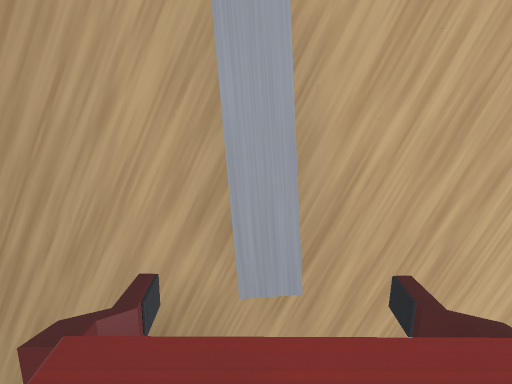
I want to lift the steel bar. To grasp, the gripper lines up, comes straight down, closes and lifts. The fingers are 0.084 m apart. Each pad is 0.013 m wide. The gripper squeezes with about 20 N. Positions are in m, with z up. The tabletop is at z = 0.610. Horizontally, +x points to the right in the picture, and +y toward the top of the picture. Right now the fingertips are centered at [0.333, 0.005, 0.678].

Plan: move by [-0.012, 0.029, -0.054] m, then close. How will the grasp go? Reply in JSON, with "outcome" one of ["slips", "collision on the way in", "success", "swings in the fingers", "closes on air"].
{"outcome": "success"}

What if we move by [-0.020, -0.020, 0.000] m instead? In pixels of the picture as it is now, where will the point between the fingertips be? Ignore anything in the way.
[222, 337]

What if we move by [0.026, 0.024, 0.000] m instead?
[350, 228]
